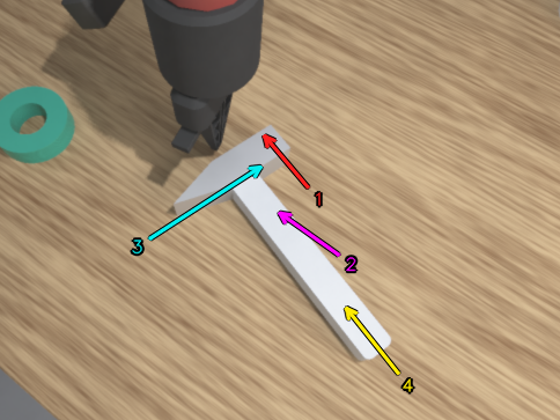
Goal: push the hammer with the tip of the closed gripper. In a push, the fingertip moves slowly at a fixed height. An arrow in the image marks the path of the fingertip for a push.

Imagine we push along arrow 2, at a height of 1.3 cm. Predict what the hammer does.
It slides, and turns clockwise by about 10° (seen from above).
